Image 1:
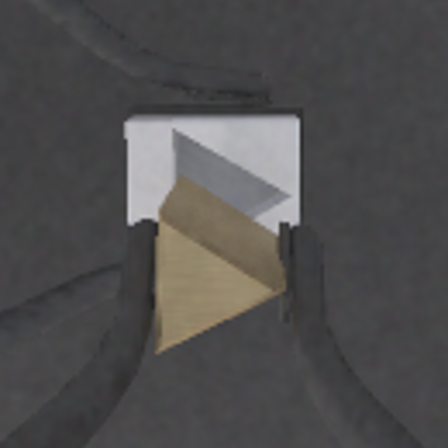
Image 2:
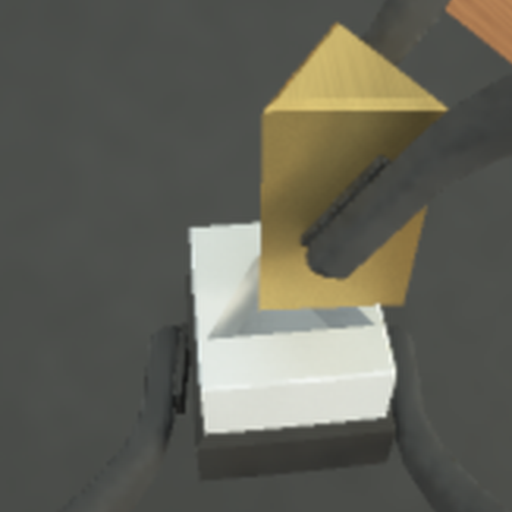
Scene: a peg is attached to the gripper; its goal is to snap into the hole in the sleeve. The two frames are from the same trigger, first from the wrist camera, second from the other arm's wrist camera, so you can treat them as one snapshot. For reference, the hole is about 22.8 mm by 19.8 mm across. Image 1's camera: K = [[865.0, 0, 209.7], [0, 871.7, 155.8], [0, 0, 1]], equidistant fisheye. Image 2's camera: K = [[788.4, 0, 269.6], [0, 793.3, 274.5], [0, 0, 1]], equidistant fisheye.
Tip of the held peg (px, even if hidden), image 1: [213, 232]
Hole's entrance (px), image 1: [213, 196]
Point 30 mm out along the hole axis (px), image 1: [207, 232]
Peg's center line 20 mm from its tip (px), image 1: [205, 261]
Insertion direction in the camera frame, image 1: [0.03, -0.11, 0.99]
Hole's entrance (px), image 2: [286, 294]
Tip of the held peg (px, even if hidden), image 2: [326, 279]
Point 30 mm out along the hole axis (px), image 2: [293, 119]
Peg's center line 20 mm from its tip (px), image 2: [339, 169]
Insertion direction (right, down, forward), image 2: [-0.01, 0.66, 0.75]
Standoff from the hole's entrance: 3 mm
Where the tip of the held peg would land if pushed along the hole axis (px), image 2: [325, 291]
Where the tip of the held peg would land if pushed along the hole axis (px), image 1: [213, 229]

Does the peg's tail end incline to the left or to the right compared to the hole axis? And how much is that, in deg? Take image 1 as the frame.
1.4° left

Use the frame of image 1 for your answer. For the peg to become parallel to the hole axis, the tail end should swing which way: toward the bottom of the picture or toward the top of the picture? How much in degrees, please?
0.4° up

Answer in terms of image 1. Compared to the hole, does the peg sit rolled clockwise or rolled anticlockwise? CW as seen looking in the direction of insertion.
Clockwise

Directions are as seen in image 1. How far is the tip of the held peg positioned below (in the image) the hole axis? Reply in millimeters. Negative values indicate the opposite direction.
5
